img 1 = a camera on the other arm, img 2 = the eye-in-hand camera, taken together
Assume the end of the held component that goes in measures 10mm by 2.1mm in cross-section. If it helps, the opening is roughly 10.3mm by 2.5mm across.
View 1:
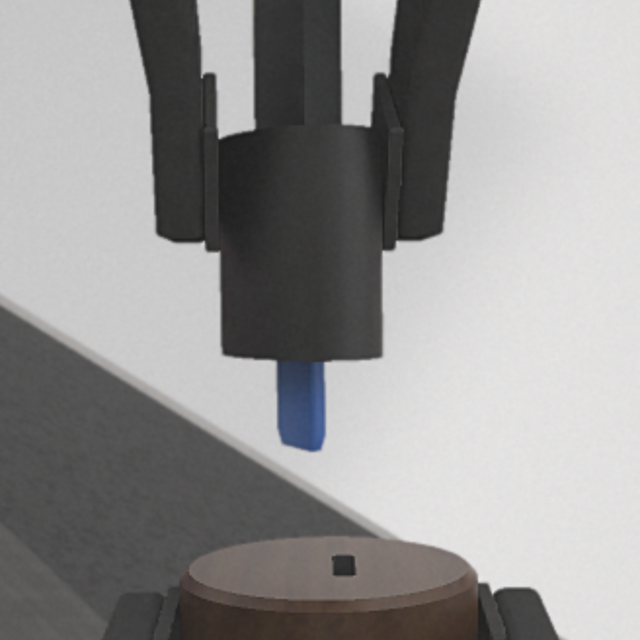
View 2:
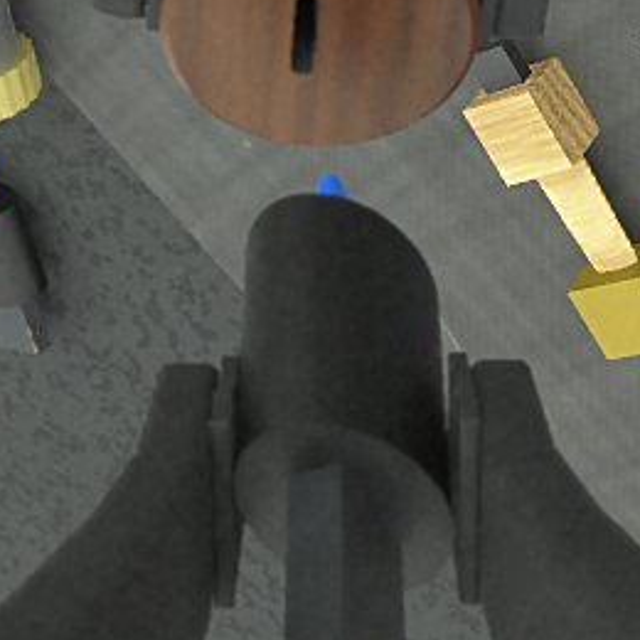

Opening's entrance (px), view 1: (343, 565)
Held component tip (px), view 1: (301, 447)
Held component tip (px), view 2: (343, 201)
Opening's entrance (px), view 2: (304, 35)
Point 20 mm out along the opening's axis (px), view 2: (302, 180)
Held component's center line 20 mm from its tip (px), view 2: (344, 364)
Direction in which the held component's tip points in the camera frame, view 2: [-0.02, -0.66, 0.75]
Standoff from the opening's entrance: 11.1 mm
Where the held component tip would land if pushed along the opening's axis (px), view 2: (342, 124)
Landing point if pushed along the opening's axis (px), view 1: (302, 542)
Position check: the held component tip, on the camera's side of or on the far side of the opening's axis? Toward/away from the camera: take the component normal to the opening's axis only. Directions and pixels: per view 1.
Far side
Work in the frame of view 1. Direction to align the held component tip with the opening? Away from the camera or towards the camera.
Towards
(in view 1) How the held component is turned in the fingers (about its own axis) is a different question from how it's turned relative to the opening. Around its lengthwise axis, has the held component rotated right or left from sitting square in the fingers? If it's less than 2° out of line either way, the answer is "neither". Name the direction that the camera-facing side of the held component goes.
Right
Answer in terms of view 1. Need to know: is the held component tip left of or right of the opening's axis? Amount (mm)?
4.6 mm left
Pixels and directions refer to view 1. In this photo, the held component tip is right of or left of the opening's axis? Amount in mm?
4.6 mm left
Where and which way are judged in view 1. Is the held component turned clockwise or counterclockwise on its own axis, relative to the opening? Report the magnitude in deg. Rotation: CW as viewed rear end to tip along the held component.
27° counterclockwise
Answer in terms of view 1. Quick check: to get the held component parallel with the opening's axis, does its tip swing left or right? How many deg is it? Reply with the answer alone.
0°
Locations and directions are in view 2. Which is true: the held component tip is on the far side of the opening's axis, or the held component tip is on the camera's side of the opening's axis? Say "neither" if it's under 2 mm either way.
Far side
